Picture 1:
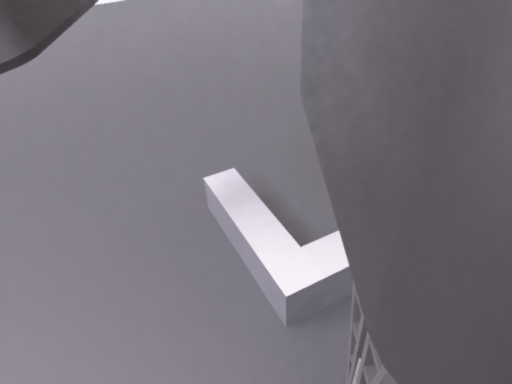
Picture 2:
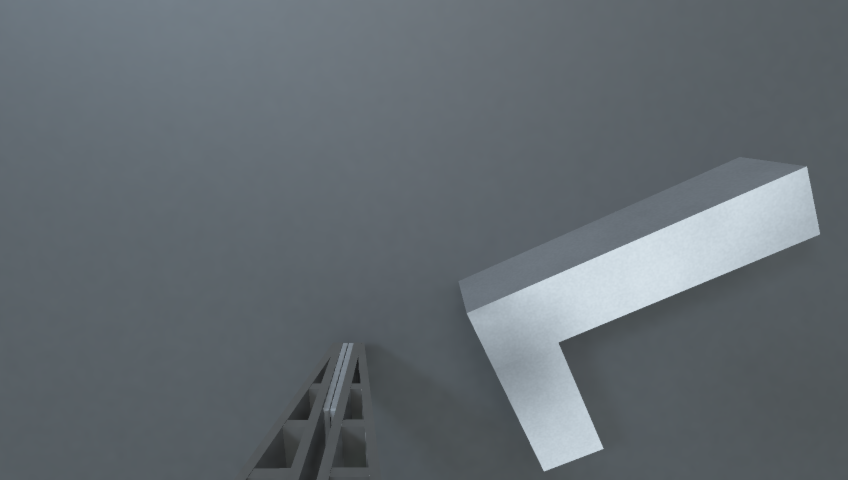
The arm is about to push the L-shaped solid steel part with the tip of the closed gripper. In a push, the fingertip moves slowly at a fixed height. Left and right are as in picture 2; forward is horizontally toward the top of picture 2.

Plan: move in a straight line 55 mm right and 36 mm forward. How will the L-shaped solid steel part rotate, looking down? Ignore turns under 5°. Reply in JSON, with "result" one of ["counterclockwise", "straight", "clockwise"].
{"result": "clockwise"}
